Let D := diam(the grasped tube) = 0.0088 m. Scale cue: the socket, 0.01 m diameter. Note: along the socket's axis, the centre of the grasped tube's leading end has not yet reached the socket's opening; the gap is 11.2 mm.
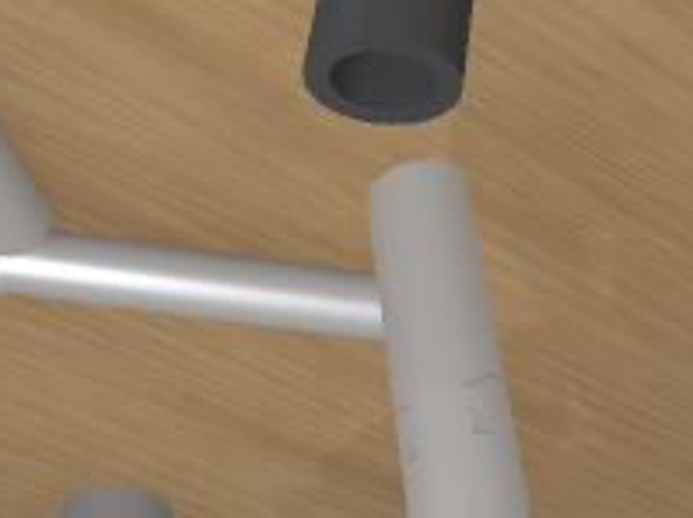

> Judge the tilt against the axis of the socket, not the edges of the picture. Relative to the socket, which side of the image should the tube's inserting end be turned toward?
Right
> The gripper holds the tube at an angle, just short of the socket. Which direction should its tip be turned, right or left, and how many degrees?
Right, 14 degrees
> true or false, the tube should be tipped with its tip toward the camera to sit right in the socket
true
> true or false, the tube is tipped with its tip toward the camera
false
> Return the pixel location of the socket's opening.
(382, 81)
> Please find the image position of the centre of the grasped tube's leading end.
(416, 193)
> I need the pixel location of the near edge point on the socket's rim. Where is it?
(386, 51)
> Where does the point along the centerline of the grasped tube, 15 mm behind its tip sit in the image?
(441, 345)
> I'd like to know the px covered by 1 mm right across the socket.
10.8
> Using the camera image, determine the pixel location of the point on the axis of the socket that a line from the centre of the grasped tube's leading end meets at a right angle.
(364, 191)
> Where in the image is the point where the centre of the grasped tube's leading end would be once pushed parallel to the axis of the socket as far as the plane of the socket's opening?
(431, 83)
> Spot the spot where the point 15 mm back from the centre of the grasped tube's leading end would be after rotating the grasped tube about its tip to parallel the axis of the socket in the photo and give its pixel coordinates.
(393, 361)
